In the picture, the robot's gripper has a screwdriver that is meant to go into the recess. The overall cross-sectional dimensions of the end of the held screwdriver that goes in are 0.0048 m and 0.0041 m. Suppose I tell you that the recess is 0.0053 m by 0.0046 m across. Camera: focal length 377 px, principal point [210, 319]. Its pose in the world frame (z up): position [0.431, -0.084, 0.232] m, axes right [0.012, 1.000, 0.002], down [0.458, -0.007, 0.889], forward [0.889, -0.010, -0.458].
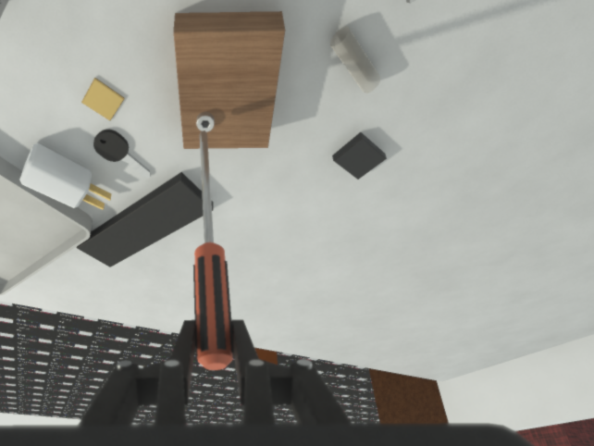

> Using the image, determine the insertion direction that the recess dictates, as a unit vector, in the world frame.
[0.00, 0.00, -1.00]
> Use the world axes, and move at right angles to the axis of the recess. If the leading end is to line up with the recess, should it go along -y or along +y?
+y
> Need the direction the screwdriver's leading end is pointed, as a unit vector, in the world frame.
[-0.02, -0.04, -1.00]
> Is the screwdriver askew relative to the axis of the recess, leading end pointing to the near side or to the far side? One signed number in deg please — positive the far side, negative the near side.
-1
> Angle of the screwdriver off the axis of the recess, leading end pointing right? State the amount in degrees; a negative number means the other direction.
-2
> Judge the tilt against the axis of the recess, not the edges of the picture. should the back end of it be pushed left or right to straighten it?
left
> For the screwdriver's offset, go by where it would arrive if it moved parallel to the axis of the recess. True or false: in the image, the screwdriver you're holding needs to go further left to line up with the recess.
False
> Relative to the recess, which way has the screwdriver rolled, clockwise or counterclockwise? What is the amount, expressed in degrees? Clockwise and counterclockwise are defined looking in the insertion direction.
Hard to tell from this view: somewhere between 21 deg clockwise and 11 deg counterclockwise. A closer look or another angle would help.
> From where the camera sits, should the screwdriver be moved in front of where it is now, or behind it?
in front
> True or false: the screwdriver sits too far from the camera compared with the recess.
True
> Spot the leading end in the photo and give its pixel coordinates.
[203, 133]
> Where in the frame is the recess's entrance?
[205, 124]
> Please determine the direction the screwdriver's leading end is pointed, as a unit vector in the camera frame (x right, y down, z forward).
[-0.04, -0.90, 0.44]
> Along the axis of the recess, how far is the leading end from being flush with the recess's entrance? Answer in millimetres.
6.7 mm
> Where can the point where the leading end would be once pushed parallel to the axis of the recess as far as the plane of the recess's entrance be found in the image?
[203, 126]
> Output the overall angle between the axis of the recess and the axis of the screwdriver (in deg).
3
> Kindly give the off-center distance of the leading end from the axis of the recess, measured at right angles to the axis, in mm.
1.6
